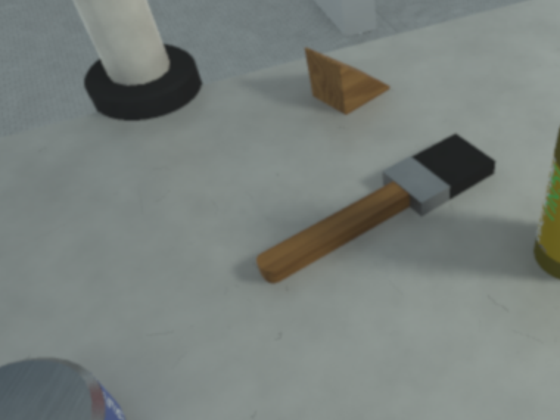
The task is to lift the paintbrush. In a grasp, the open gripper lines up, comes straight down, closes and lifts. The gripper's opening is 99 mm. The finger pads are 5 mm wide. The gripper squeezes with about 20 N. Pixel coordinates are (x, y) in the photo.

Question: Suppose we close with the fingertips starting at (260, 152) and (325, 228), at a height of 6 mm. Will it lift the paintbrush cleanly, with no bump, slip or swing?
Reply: No
